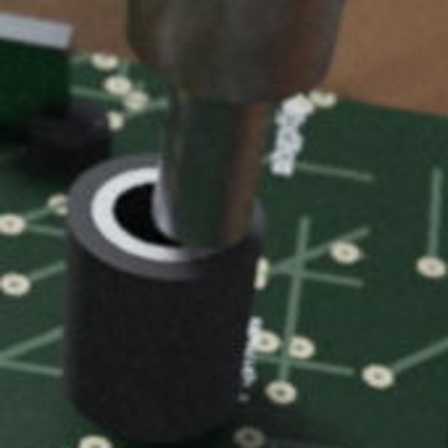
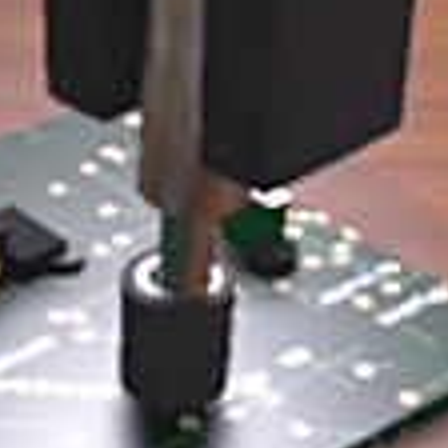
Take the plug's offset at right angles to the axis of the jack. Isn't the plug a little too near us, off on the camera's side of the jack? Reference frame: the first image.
Yes

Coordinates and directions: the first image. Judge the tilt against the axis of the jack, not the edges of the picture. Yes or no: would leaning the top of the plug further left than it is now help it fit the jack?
yes

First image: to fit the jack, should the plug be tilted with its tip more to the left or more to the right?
right

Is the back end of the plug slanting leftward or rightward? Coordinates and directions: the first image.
It slants rightward.

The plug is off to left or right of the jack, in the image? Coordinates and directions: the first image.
Right
